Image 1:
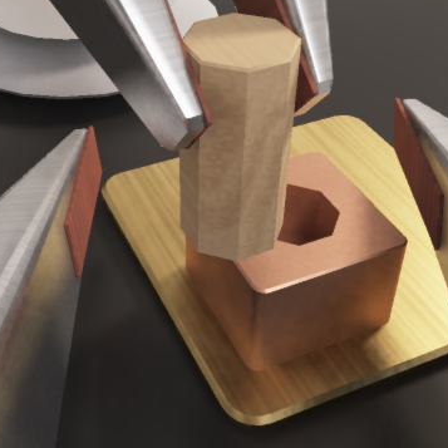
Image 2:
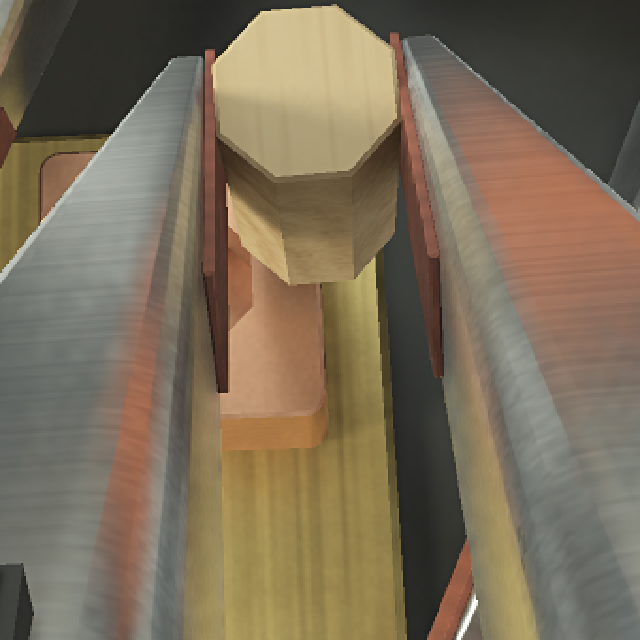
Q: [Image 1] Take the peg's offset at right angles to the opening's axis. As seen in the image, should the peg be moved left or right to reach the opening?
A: Right
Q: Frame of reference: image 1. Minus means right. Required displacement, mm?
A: -9.9 mm
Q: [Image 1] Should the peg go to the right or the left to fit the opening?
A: It should go to the right.
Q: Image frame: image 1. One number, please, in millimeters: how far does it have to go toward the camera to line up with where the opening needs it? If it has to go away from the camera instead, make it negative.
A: -11.8 mm
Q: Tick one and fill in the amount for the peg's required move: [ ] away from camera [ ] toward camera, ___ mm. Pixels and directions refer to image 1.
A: Away from camera, 11.8 mm
